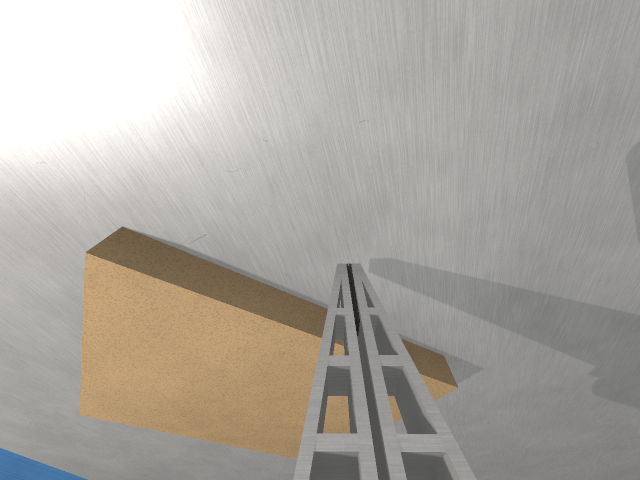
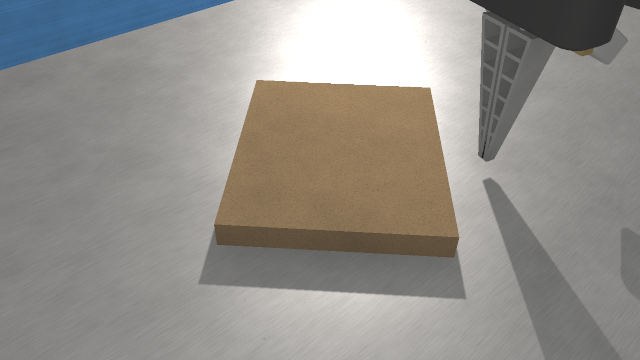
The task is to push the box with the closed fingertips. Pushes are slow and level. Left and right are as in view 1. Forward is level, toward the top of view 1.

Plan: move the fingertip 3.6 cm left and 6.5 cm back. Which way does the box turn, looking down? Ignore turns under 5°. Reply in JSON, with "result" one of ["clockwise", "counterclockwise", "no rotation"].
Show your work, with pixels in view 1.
The push goes from [348, 270] to [281, 354].
In view 1, it goes mostly down.
The center of mass is at [255, 386].
The push's line passes through the center of mass.
Pushing down, through the center of mass, slides it with almost no turn.
Answer: {"result": "no rotation"}

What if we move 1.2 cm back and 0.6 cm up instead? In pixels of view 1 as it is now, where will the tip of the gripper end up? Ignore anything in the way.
[347, 299]

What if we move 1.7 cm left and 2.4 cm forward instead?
[309, 224]

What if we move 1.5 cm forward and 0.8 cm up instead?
[352, 255]

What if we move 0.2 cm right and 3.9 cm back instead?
[346, 326]
